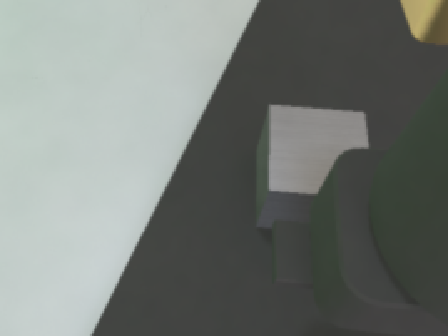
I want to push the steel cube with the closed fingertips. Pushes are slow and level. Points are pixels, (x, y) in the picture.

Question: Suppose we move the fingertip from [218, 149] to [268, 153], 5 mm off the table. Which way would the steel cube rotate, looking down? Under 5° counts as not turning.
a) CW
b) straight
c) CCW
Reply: a
